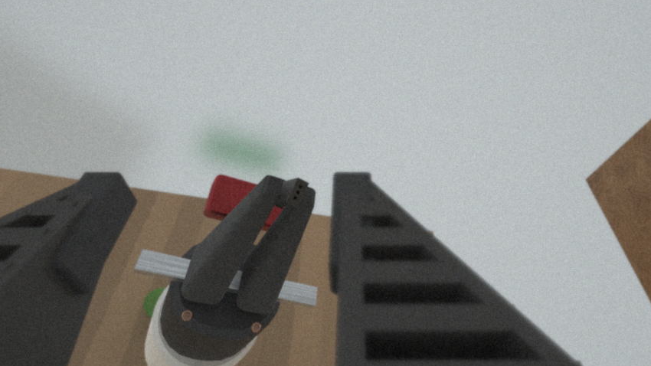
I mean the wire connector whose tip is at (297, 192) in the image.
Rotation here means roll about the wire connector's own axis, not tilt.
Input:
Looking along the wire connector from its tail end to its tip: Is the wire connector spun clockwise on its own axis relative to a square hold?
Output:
No
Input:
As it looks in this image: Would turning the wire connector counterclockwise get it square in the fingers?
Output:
Yes
